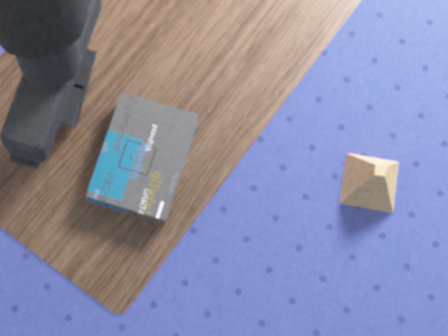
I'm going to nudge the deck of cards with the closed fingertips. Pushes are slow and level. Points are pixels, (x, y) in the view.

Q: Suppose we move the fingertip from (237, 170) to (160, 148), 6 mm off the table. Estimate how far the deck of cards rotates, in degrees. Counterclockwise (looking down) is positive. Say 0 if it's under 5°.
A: 10
